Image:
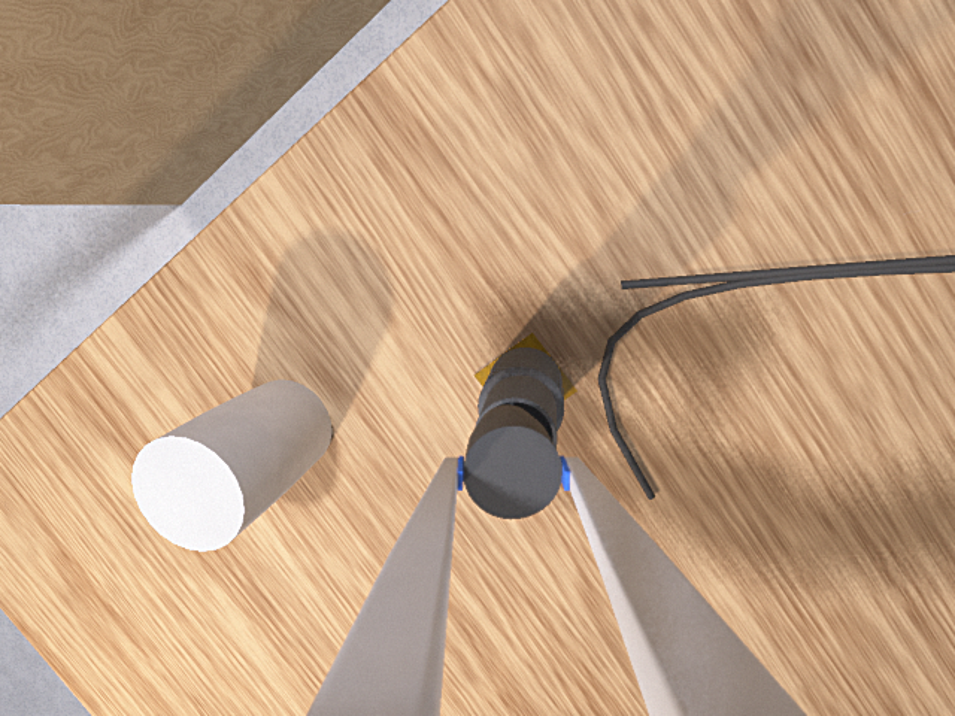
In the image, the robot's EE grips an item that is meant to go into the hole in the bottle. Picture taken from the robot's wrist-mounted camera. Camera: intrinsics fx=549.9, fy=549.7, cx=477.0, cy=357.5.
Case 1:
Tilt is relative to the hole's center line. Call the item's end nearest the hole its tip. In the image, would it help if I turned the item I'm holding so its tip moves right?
Yes
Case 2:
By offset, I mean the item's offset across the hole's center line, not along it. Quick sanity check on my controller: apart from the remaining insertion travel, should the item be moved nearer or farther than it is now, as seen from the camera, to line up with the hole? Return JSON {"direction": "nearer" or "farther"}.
{"direction": "farther"}
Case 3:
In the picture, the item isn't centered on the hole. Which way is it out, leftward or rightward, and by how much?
Leftward, 3.9 mm
